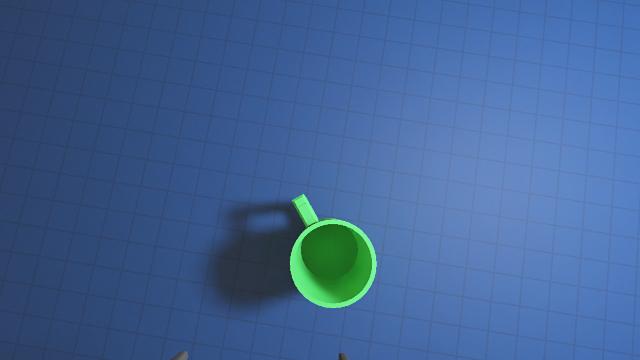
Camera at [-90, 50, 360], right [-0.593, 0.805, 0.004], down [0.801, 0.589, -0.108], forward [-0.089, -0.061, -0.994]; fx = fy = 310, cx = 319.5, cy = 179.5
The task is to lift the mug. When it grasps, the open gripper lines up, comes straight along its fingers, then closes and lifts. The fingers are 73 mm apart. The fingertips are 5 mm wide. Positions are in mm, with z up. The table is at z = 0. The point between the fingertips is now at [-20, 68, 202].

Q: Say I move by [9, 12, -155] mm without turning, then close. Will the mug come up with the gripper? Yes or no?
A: No

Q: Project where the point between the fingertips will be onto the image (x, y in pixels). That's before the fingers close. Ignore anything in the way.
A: [296, 298]
